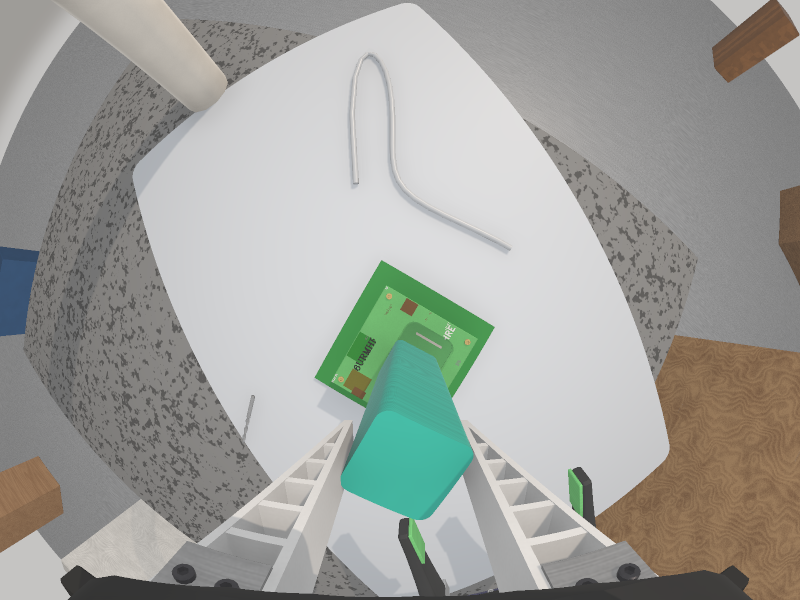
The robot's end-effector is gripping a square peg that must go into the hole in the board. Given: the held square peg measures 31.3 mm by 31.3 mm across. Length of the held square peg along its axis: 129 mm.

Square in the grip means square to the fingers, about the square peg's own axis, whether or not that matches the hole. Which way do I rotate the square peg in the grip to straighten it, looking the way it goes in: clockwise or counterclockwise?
counterclockwise
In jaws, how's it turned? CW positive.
+28°
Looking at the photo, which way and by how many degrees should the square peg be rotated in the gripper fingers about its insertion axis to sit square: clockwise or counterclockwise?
counterclockwise, 28°
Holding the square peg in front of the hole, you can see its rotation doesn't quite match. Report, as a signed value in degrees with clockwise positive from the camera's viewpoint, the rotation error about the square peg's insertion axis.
-2 degrees
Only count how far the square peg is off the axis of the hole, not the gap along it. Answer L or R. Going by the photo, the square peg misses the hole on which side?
L
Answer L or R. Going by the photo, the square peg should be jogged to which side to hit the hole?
R
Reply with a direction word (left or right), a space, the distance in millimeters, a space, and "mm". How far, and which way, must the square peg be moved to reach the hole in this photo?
right 8.5 mm
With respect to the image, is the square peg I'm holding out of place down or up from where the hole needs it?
down
